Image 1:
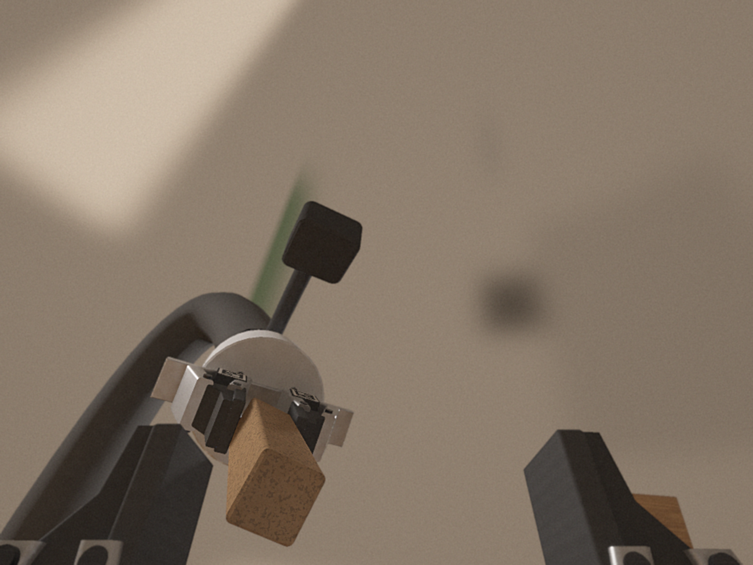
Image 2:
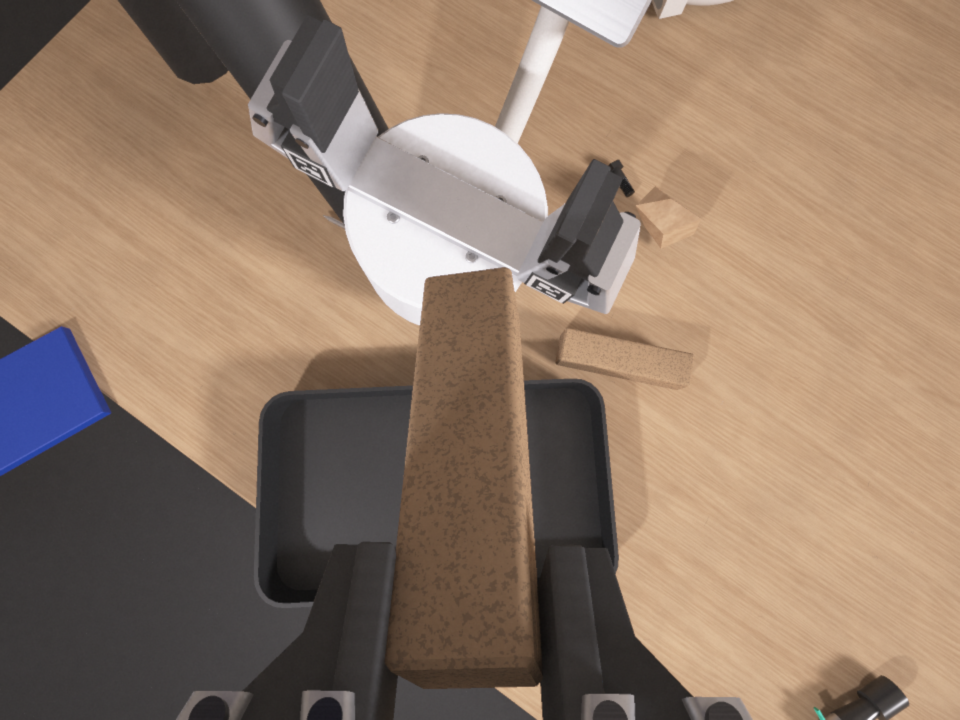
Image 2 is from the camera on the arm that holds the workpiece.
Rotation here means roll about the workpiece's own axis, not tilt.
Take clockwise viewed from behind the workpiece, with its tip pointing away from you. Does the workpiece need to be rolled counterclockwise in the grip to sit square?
No

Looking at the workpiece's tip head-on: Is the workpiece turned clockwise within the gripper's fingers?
Yes

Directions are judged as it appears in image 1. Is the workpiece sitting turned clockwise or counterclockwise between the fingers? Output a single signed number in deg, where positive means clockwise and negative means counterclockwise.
+11
